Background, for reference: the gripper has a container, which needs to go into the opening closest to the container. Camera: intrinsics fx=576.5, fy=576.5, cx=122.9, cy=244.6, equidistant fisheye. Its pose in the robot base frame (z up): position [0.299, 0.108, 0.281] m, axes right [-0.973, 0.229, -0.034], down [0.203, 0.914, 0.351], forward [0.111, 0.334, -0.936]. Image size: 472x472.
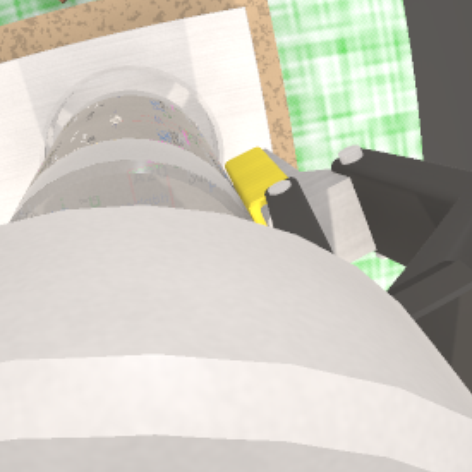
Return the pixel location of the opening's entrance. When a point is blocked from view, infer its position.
(131, 158)
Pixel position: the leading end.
(130, 167)
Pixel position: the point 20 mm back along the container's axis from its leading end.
(130, 182)
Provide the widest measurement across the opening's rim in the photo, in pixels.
175
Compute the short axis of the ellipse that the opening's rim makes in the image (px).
169
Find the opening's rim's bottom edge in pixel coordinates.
(131, 241)
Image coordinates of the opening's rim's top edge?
(131, 70)
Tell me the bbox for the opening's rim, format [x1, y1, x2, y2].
[44, 71, 218, 240]
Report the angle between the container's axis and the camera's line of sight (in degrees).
15
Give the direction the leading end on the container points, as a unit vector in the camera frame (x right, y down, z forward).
[0.01, -0.39, 0.92]
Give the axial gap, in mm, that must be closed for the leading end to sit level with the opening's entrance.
Unclear from nearly end-on: roughly 0 to 10 mm. A look from the side would help.
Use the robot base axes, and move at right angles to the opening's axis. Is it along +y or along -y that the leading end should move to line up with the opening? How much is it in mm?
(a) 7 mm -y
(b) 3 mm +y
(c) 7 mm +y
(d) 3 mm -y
d
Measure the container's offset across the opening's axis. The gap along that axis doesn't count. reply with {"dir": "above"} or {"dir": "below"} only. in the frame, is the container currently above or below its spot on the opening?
{"dir": "below"}
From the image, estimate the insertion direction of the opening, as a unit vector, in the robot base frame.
[0.00, 0.00, -1.00]
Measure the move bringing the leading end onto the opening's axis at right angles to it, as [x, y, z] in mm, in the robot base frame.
[-0.7, -2.5, 0.0]
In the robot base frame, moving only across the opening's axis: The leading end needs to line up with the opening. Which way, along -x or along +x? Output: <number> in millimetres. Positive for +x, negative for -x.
-1
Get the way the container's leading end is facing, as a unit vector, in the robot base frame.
[0.01, -0.04, -1.00]
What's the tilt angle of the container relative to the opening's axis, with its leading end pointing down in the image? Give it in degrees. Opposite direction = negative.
-2
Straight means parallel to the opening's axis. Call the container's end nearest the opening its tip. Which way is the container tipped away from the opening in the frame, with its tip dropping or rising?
rising
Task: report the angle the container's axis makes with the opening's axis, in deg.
3
